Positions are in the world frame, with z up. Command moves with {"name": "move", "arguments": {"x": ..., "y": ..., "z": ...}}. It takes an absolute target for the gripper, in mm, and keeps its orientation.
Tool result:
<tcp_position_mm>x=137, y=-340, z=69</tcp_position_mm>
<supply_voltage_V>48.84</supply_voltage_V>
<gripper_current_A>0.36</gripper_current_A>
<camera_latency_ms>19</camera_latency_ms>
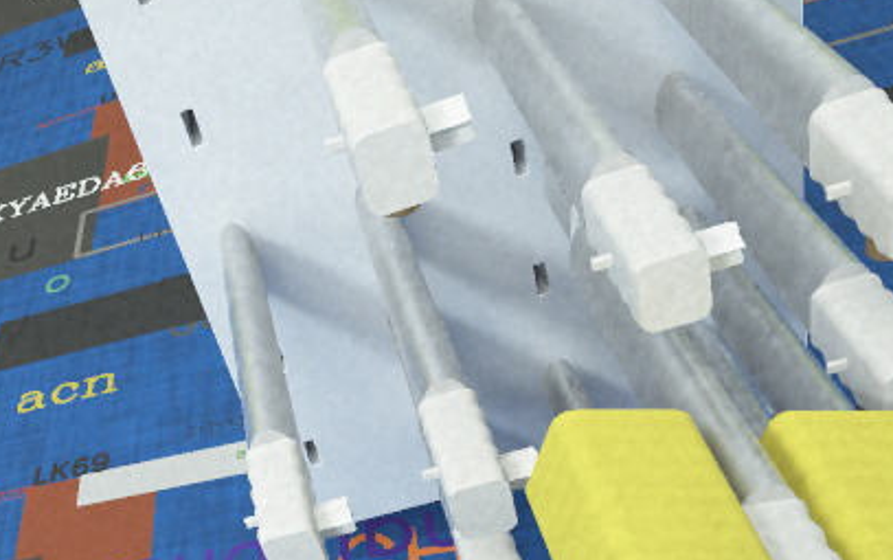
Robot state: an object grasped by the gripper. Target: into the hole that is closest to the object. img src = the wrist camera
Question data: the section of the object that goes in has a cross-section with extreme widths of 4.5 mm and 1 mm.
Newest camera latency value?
19 ms
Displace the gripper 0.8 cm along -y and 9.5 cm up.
{"name": "move", "arguments": {"x": 137, "y": -348, "z": 164}}
